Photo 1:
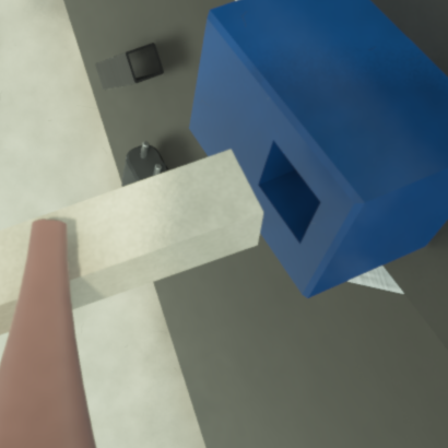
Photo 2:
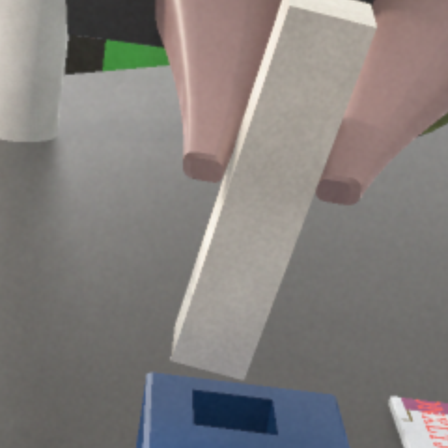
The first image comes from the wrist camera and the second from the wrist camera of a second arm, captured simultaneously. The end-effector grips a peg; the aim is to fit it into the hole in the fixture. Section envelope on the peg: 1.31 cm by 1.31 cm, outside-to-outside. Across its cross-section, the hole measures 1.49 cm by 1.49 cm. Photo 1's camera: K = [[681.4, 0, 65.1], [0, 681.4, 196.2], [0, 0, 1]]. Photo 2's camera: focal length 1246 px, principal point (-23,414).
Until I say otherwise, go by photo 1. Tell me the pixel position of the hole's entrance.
(286,192)
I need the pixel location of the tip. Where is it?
(244,198)
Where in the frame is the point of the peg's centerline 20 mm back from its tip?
(136,235)
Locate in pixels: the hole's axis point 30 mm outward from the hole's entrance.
(141,252)
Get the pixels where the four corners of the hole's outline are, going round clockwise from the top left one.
(273,139), (320,202), (300,244), (258,184)
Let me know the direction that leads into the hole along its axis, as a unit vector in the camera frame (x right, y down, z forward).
[0.92, -0.35, 0.17]
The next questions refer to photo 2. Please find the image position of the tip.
(208,352)
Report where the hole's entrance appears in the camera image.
(233,411)
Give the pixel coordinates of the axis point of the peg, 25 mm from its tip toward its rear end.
(252,227)
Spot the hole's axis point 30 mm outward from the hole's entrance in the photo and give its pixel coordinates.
(262,254)
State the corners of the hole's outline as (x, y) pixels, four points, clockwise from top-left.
(192,389), (272,399), (278,435), (193,424)
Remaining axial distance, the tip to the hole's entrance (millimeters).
10.7 mm
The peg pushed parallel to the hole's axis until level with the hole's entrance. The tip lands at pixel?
(199,405)
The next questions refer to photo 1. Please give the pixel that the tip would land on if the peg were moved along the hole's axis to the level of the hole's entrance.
(296,176)
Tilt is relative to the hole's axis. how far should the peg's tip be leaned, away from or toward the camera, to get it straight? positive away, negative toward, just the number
+10°
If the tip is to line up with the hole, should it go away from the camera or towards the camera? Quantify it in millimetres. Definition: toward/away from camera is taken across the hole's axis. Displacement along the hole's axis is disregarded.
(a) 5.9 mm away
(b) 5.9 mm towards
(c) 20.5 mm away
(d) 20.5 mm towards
a
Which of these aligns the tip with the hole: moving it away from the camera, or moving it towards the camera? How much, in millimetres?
5.9 mm away
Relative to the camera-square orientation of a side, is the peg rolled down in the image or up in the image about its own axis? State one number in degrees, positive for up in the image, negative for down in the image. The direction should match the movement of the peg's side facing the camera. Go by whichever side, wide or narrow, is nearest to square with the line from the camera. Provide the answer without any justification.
25
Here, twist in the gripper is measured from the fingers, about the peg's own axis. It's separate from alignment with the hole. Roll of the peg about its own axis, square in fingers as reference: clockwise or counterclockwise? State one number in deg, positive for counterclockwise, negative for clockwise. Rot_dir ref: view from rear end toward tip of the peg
11
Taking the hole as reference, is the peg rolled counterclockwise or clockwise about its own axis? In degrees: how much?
2 degrees clockwise
